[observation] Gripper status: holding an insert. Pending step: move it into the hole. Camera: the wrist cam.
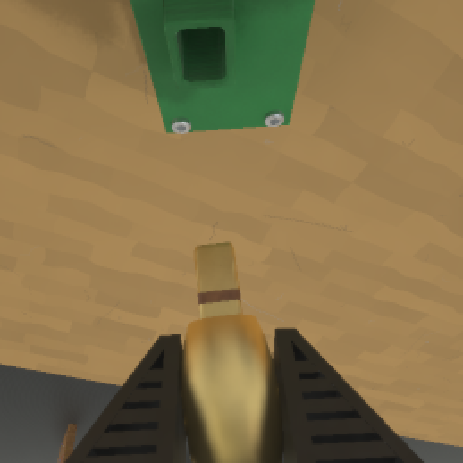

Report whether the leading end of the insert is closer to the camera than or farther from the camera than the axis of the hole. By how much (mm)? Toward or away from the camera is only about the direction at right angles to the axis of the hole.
1.7 mm farther
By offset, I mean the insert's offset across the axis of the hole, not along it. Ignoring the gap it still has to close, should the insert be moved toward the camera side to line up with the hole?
Yes
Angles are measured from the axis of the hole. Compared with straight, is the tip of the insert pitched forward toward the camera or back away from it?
The tip is pitched back away from the camera.
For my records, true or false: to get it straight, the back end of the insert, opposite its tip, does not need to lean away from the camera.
False
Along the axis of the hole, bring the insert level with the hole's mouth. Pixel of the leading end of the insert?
[203, 64]
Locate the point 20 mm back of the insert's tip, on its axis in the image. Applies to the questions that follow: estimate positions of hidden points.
[224, 340]
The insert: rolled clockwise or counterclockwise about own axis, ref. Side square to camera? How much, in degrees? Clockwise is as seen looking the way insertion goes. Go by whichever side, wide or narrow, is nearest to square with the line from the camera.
0°
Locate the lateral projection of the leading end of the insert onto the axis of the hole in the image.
[214, 253]
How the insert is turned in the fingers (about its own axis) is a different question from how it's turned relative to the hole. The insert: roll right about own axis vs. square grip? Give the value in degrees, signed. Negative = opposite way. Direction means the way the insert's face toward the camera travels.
0
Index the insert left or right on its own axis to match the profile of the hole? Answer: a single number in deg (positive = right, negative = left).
-1
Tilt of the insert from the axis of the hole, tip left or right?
Left
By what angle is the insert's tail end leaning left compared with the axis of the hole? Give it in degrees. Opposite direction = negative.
-3
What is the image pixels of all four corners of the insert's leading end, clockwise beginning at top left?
[194, 246], [231, 241], [231, 263], [199, 267]
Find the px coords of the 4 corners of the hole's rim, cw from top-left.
[175, 32], [225, 28], [226, 81], [184, 84]
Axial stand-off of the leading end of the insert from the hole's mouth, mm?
46.3 mm
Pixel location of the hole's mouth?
[203, 58]
